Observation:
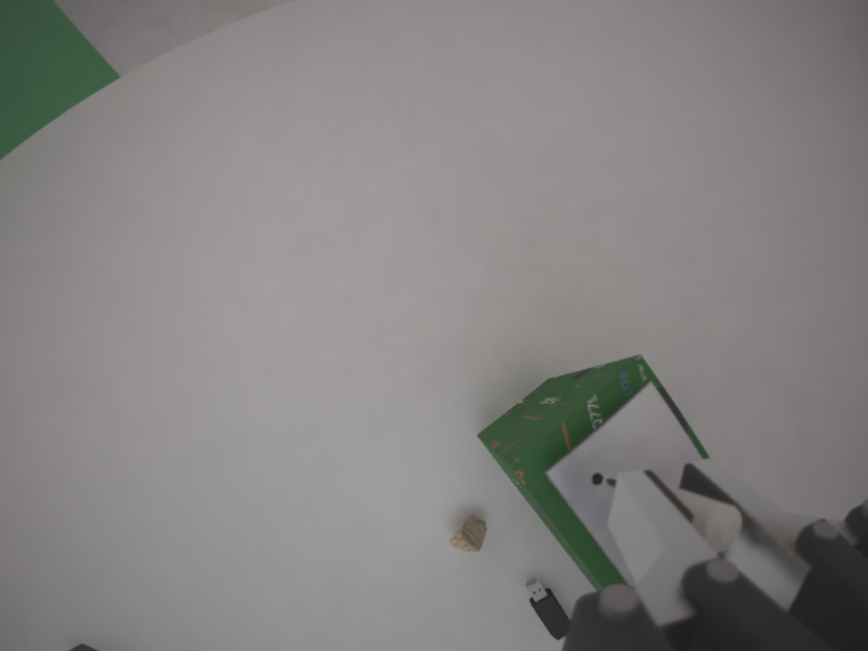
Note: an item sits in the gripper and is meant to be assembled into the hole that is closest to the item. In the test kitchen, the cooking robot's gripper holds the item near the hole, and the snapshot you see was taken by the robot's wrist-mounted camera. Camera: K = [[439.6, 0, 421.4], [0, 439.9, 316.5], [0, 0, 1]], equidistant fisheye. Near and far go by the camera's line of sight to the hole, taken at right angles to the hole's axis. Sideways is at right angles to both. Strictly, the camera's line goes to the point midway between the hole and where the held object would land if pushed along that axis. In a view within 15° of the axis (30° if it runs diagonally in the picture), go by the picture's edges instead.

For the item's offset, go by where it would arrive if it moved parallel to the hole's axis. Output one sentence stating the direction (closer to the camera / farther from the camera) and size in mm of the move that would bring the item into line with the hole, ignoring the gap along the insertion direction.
Move it 1.3 mm farther from the camera.
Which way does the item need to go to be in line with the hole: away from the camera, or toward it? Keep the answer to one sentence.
It needs to go away from the camera.
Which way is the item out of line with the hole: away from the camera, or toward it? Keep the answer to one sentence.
It is out of line toward the camera.
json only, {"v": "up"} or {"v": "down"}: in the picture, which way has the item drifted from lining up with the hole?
{"v": "up"}
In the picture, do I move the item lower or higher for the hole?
Move it lower in the picture.
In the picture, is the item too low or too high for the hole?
It's too high in the picture.
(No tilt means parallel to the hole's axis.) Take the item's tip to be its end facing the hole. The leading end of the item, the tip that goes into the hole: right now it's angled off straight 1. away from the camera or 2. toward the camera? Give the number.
2
